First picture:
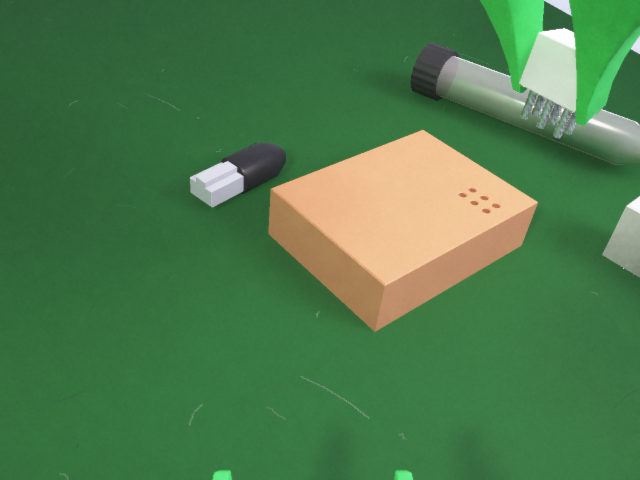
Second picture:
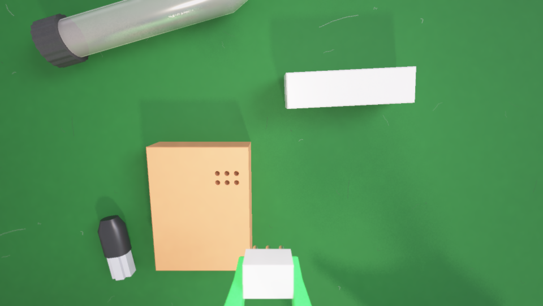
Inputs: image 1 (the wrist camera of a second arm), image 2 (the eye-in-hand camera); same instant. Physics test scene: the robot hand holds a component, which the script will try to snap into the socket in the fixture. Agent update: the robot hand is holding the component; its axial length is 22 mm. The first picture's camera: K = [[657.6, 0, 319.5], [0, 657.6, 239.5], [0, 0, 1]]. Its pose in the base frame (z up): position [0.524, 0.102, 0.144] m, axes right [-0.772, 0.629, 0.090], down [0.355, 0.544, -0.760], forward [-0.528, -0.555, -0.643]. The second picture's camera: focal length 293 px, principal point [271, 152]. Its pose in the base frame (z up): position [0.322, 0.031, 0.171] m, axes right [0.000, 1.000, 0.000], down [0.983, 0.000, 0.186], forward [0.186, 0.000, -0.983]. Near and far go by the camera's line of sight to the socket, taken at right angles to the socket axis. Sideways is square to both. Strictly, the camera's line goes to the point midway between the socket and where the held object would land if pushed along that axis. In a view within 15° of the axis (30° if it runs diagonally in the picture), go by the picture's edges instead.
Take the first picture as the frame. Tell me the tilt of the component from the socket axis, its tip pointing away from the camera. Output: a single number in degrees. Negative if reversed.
-5
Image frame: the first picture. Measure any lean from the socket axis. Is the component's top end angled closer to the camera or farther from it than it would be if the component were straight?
It's angled farther from the camera.
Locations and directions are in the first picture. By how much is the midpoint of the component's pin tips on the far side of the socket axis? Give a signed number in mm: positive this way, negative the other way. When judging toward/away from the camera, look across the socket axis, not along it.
-26.9
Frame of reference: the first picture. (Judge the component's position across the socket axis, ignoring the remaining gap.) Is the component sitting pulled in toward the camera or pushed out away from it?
Pulled in toward the camera, 26.9 mm.
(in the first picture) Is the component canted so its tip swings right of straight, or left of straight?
Left
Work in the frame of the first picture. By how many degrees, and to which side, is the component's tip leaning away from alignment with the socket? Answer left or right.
3 degrees, left
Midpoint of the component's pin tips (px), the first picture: [545, 125]
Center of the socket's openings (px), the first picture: [479, 199]
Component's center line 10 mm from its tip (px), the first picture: [561, 88]
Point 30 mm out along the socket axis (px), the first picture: [503, 120]
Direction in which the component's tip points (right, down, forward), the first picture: [-0.18, 0.79, 0.58]
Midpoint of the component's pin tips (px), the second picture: [268, 254]
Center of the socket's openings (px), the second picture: [226, 178]
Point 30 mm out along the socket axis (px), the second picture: [216, 196]
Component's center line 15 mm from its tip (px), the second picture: [268, 272]
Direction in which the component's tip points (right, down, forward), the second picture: [-0.01, -0.08, 1.00]
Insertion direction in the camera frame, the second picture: [0.00, -0.19, 0.98]
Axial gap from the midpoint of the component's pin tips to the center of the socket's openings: 45.3 mm
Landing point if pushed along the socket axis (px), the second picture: [269, 210]
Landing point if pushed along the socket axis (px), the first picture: [497, 258]
